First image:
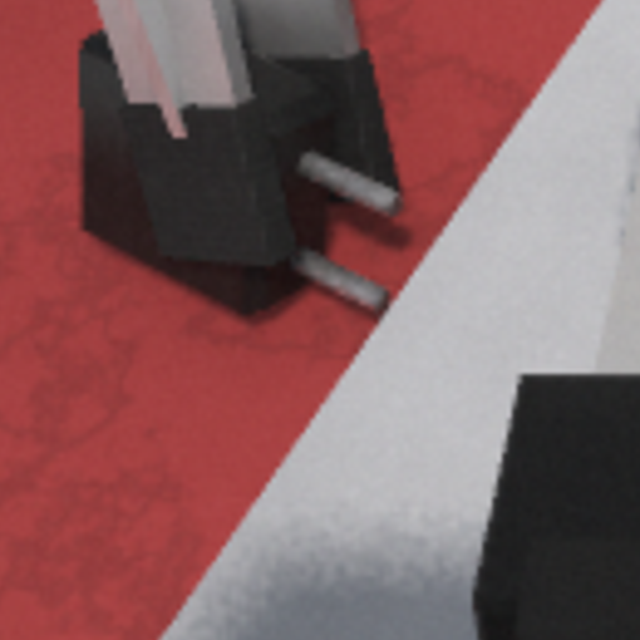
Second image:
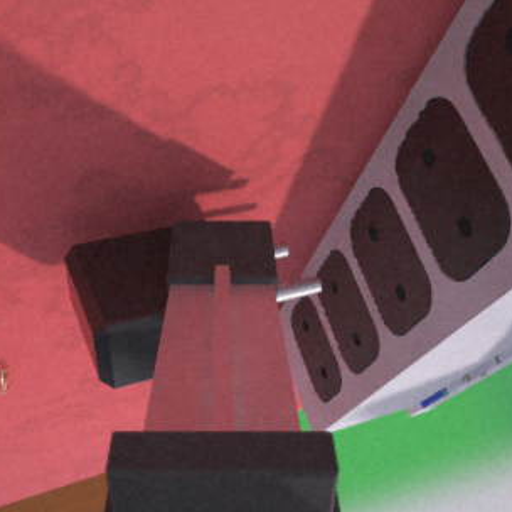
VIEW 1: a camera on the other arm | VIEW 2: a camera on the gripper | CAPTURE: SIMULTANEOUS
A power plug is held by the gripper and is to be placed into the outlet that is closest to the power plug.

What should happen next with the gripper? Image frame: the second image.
Tilt the power plug's back end 3° away from the camera, pivoting on its tip. Twist it 32° clockwise, as seen from its back end. Move the power plug 4.7 mm down in the image and 3.5 mm toward the camera. Then guide it straight in.
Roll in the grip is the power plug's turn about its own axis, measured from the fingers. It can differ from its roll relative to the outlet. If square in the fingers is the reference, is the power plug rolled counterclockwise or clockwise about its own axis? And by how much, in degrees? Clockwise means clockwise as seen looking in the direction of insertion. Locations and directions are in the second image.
0°
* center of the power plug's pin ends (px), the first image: (390, 255)
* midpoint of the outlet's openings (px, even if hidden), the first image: (508, 282)
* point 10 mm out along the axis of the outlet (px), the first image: (455, 259)
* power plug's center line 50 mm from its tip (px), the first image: (159, 139)
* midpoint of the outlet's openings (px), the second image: (386, 262)
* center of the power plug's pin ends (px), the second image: (301, 265)
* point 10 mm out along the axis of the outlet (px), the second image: (354, 270)
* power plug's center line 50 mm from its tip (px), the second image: (123, 306)
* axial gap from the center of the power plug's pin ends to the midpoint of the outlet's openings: 23.2 mm
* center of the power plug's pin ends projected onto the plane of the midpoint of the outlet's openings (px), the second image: (376, 247)
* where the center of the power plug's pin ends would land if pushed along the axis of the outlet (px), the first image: (510, 307)
